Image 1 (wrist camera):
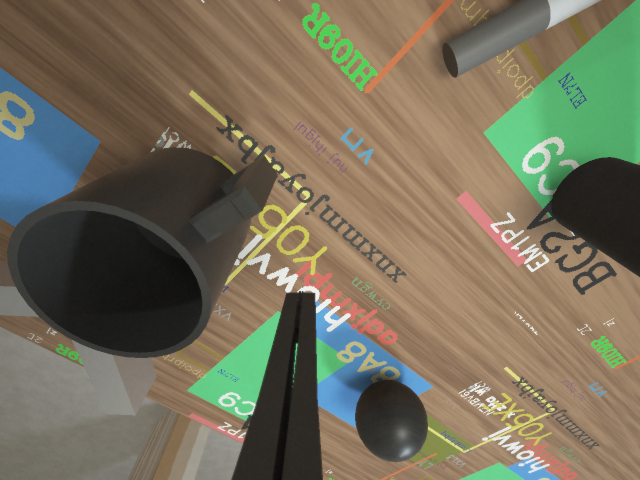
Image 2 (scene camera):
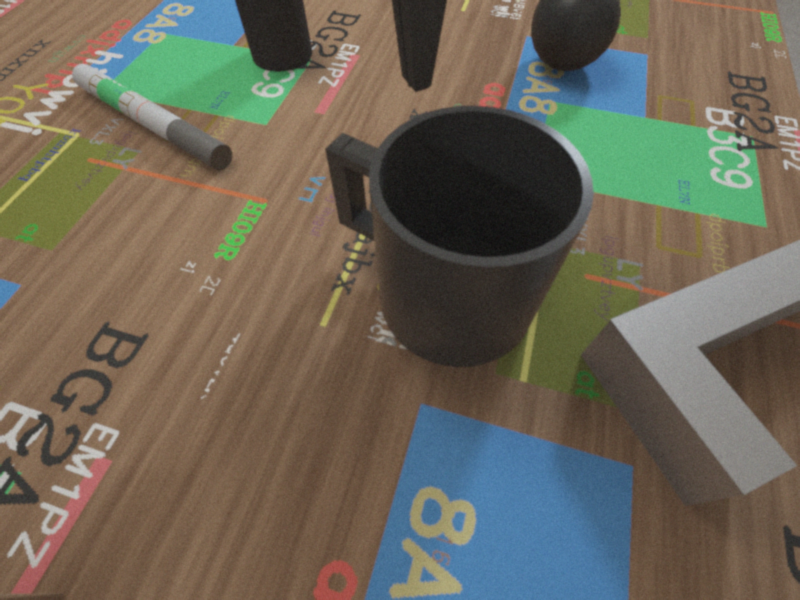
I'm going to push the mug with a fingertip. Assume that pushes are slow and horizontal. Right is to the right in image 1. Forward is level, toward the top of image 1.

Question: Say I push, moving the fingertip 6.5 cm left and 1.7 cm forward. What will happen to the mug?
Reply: It slides along with almost no turn.

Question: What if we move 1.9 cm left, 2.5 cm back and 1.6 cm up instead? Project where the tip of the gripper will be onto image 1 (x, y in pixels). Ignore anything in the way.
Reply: (258, 364)
